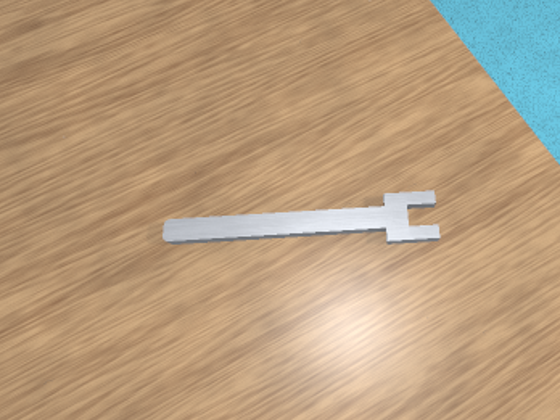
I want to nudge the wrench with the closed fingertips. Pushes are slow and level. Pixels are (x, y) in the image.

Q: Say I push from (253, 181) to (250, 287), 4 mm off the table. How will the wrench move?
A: It slides, and turns counterclockwise by about 35° (seen from above).
